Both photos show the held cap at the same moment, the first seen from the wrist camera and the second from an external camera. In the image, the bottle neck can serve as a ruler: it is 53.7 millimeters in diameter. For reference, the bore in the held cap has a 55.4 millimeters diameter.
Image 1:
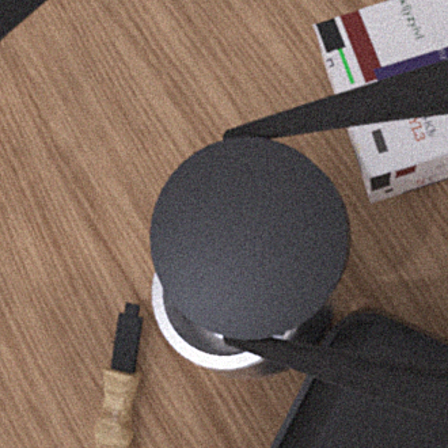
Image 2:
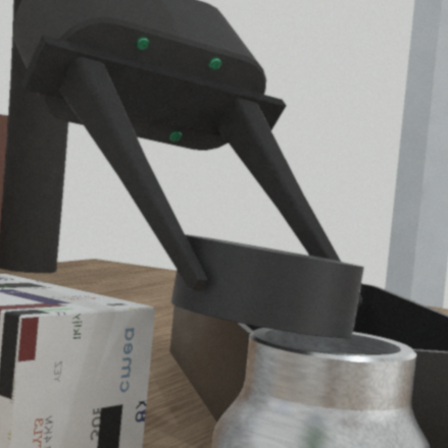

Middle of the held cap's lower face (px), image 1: (260, 237)
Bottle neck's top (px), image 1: (221, 293)
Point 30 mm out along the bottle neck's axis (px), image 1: (192, 294)
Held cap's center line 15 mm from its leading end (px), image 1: (250, 238)
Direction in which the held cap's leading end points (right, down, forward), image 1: [0.28, 0.00, 0.96]
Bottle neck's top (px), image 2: (332, 341)
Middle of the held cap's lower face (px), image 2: (260, 318)
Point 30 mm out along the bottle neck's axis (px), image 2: (341, 249)
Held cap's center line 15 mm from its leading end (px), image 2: (268, 273)
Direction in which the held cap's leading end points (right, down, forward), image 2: [-0.18, 0.98, -0.02]
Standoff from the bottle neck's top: 5 mm
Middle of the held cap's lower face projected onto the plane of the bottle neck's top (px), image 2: (259, 333)
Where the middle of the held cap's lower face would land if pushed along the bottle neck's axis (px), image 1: (263, 238)

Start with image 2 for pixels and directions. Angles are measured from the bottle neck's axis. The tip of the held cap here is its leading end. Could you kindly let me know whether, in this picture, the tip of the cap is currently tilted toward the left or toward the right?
The tip is tilted toward the left.

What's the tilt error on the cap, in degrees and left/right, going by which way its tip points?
4° left

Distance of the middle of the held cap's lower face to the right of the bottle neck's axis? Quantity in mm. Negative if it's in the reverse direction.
-24

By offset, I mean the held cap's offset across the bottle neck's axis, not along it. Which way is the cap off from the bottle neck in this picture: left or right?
left

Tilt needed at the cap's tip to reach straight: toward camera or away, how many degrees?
Away, 4°

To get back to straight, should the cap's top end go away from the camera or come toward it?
Toward

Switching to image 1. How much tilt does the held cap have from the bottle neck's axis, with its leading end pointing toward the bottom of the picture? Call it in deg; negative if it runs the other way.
-6

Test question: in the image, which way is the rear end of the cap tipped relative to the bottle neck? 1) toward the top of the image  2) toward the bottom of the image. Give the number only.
2
